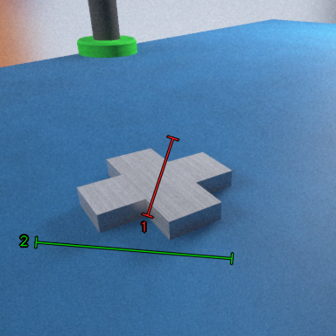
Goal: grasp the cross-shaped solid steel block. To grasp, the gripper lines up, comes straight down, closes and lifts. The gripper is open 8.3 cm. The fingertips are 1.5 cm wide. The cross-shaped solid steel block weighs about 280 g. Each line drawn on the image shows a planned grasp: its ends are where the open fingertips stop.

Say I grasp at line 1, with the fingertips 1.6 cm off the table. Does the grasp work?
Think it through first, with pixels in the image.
Open fingertips: [147, 215] and [172, 138]
Way in: clear.
Between the pads: nothing. They close 0.6 cm short of it.
Answer: No.
